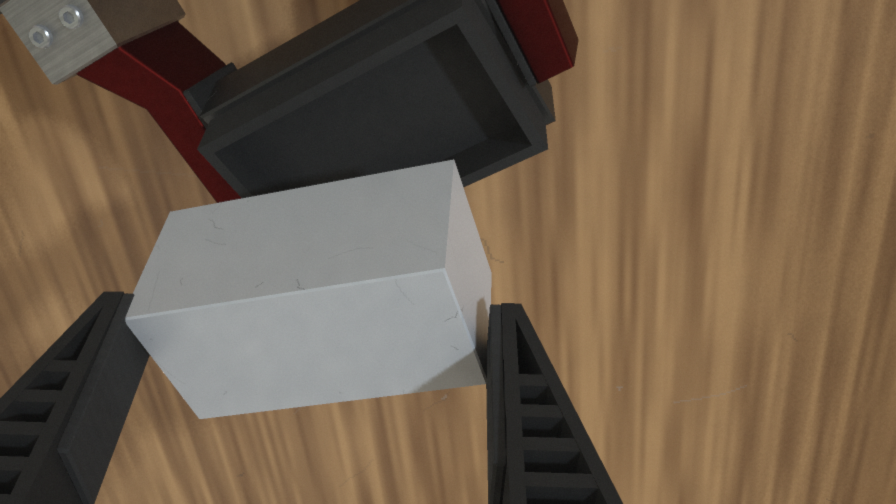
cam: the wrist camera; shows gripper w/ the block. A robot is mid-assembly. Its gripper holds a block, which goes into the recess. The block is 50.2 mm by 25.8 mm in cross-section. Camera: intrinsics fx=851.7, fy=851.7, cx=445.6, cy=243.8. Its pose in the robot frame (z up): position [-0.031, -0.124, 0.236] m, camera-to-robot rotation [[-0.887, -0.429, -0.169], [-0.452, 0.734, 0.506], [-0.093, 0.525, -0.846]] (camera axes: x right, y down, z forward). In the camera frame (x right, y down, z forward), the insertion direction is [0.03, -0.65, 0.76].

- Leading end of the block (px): [334, 241]
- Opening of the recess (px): [371, 149]
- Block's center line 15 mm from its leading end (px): [319, 304]
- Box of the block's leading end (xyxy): [170, 158, 491, 311]
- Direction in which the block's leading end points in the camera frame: [0.06, -0.68, 0.73]
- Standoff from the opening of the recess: 15.4 mm
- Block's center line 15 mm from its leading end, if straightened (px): [321, 302]
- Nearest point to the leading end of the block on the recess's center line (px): [361, 201]
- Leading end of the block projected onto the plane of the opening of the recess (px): [345, 188]

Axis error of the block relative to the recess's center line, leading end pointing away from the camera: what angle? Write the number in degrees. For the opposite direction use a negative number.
-3

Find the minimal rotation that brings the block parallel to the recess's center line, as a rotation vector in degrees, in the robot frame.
[3, 0, 0]

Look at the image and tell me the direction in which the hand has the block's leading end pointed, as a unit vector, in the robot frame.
[0.12, -0.15, -0.98]

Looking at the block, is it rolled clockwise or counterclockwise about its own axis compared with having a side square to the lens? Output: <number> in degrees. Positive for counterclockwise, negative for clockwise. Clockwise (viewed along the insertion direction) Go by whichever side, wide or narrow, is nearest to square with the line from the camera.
30

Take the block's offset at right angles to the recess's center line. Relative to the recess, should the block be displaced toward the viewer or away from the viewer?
Toward the viewer

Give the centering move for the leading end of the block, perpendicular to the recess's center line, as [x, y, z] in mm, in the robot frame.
[-0.9, -10.5, 1.0]

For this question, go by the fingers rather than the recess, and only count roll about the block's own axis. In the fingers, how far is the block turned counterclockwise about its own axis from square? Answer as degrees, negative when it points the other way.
16

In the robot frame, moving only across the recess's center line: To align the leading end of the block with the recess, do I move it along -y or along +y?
-y

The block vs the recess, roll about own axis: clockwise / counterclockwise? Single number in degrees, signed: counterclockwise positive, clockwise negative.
-15

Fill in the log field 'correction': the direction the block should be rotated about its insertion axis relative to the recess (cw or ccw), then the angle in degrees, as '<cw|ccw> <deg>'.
ccw 15

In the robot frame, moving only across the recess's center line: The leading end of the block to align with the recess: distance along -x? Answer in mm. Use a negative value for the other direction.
0.9
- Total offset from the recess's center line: 10.6 mm
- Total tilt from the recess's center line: 3°
